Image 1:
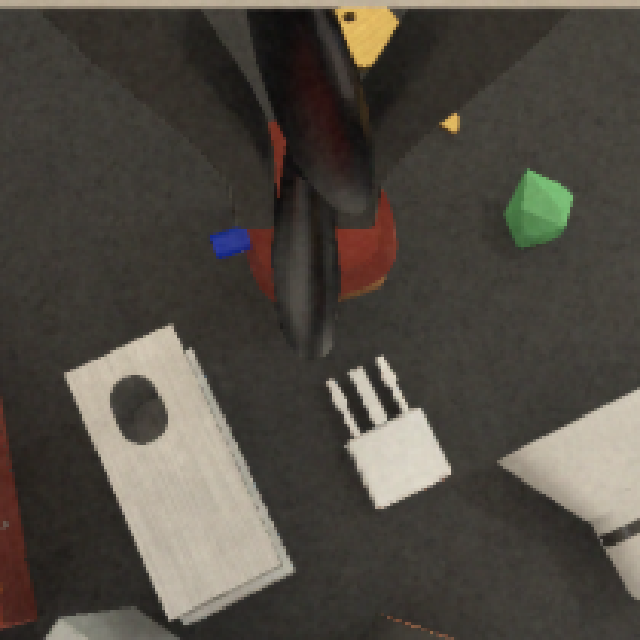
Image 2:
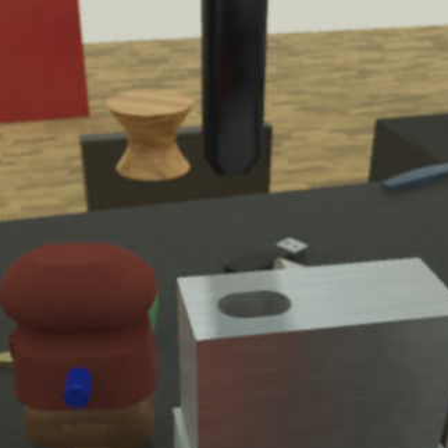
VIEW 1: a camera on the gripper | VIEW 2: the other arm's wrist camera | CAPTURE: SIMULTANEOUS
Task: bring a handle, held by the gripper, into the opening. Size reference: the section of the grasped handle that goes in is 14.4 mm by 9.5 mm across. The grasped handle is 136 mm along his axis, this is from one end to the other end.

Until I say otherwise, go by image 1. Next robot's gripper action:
Shift the handle 36.0 mm to the left and 14.2 mm toward the bottom of the picture. Then guide it straight in.
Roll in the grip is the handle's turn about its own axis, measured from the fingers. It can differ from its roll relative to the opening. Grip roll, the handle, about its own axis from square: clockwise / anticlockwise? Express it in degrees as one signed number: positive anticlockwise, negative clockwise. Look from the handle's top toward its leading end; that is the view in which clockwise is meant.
+26.7
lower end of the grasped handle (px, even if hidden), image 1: x=305, y=330
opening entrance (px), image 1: x=138, y=409
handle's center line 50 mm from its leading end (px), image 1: x=306, y=262
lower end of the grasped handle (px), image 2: x=231, y=171
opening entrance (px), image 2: x=254, y=303
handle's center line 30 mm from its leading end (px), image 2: x=234, y=34
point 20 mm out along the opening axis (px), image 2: x=258, y=212
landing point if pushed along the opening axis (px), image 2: x=230, y=226
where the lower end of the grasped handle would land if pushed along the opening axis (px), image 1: x=305, y=344
